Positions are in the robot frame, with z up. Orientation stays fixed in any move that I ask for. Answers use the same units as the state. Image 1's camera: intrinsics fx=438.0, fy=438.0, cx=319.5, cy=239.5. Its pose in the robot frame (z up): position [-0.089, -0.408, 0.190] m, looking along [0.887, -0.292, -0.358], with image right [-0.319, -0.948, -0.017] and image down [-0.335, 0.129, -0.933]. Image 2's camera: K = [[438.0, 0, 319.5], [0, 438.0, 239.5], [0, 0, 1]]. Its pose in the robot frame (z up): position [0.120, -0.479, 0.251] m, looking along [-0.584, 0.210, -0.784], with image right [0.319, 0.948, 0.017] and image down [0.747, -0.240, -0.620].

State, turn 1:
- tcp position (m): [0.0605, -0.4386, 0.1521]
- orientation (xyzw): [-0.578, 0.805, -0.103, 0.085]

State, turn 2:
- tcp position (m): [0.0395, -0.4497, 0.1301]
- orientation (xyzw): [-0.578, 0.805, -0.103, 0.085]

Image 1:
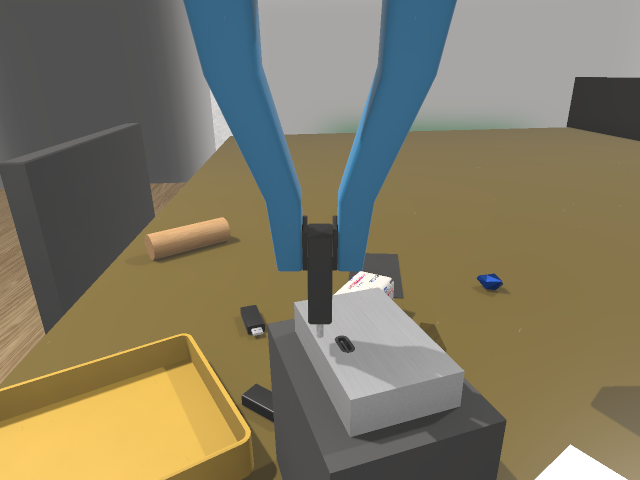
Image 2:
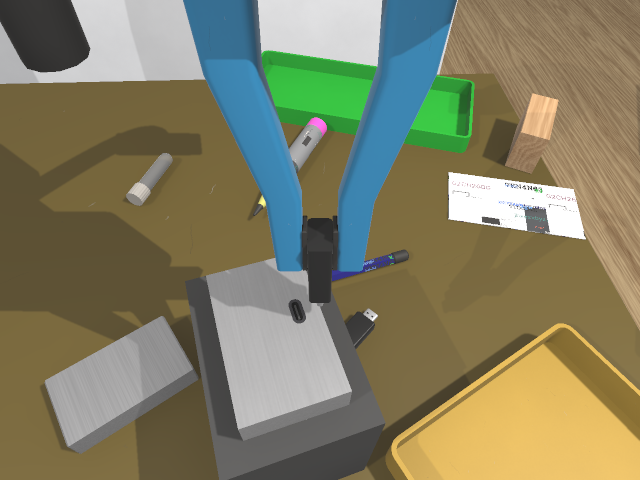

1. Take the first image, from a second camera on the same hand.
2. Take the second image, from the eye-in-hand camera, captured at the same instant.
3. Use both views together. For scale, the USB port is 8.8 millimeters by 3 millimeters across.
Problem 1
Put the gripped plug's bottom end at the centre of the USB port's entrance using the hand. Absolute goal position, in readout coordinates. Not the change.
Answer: [0.0387, -0.4588, 0.1233]
